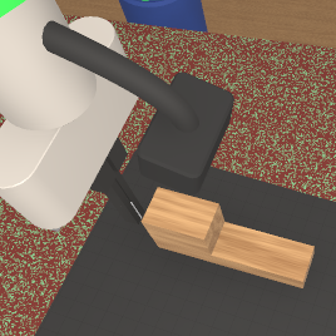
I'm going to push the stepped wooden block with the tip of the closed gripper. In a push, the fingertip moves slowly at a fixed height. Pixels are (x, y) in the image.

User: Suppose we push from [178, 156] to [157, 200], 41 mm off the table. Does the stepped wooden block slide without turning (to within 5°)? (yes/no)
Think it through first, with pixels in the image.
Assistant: In the image, it goes mostly down.
The center of mass is at [214, 236]. Projected to the push's height, it's at [209, 224].
The push's line passes left of the center of mass.
Pushing down, left of the center of mass, turns it counterclockwise.
Answer: no
